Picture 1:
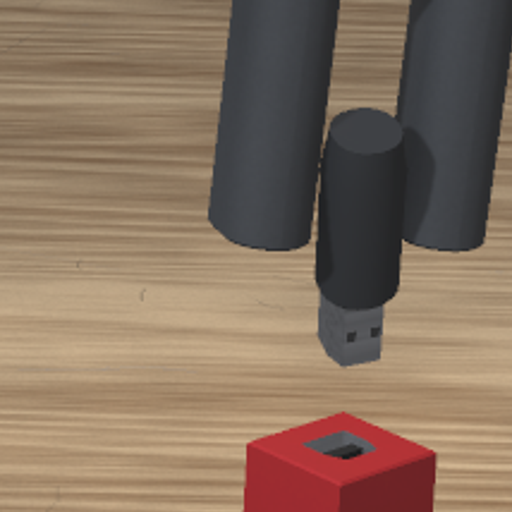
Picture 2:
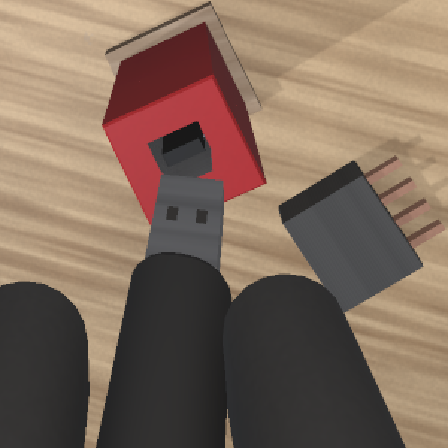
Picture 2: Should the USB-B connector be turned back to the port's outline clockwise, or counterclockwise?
counterclockwise

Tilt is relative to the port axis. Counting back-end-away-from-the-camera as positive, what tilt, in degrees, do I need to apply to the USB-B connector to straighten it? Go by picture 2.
-19.7 degrees

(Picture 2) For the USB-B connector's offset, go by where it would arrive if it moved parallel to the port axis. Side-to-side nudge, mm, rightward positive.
-1 mm

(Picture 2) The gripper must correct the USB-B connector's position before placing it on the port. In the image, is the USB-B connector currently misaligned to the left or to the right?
To the right

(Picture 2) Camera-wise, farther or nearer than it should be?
Nearer

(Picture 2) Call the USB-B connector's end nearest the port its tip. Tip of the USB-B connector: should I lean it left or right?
Left.

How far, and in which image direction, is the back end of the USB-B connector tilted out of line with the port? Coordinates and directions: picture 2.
7.8° to the left
